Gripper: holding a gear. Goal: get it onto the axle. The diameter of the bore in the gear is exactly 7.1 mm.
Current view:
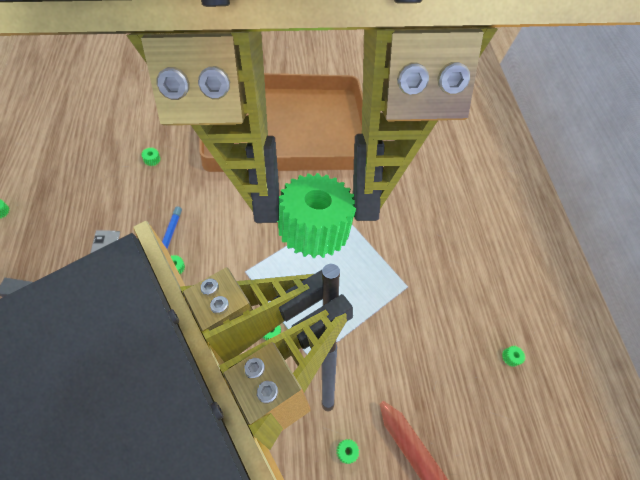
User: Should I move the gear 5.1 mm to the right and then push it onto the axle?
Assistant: Not yet. Swing the gear's tail end 7° to the left, pivoting on its leading end. Then make that move, and push it straight on.

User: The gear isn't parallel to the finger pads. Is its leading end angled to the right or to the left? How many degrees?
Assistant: left, 7°
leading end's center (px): (313, 229)
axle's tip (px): (331, 270)
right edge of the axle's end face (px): (340, 270)
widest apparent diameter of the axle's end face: 18 px
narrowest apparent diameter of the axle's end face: 15 px
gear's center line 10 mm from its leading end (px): (317, 204)
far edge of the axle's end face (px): (330, 263)
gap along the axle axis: 20.4 mm
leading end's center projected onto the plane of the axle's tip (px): (315, 271)
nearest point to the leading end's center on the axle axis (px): (332, 229)
